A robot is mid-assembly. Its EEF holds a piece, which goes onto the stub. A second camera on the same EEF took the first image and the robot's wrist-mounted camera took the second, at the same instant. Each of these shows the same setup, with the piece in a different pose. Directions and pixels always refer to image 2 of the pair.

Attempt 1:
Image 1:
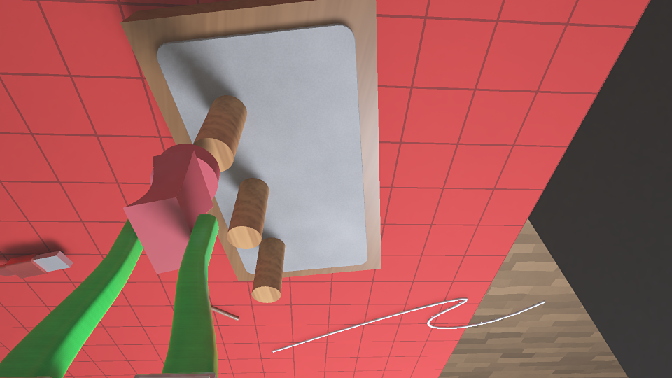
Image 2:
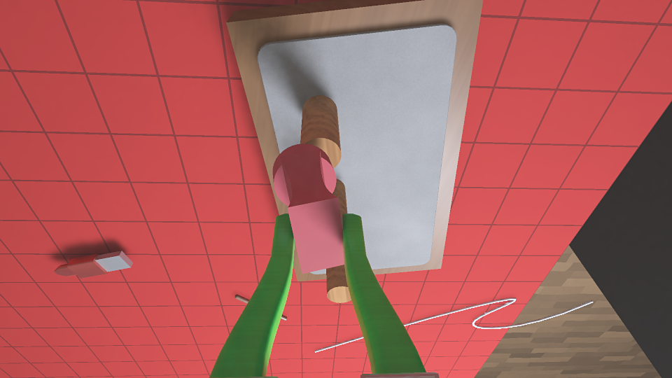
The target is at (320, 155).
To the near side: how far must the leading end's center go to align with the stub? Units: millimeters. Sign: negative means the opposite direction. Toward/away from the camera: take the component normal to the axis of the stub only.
1.1

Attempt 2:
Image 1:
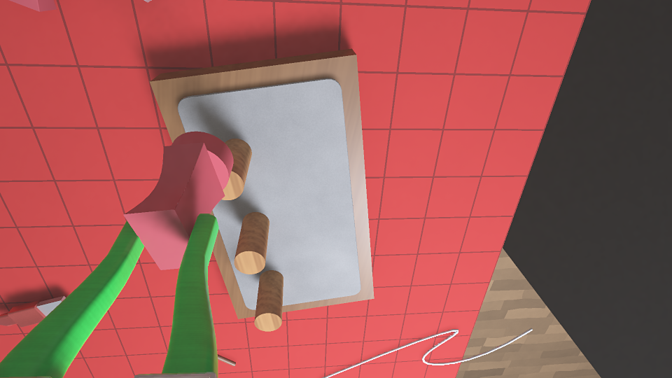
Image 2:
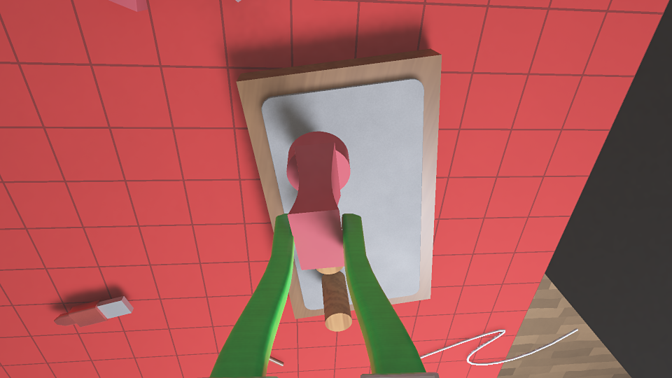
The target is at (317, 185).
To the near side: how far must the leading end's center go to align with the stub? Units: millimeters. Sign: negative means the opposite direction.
-29.7
